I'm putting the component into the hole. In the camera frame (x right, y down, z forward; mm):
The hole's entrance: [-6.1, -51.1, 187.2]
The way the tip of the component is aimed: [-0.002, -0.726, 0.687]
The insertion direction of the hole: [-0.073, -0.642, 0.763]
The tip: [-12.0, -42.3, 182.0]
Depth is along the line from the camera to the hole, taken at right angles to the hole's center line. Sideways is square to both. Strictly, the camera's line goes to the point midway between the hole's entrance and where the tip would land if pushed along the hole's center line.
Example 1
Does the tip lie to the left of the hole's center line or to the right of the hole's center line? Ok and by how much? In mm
6.7 mm left
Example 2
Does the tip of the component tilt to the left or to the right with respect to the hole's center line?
Right
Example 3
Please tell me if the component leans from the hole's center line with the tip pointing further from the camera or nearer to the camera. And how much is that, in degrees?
6° nearer
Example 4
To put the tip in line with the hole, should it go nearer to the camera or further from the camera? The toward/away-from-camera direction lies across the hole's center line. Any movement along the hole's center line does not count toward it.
Nearer
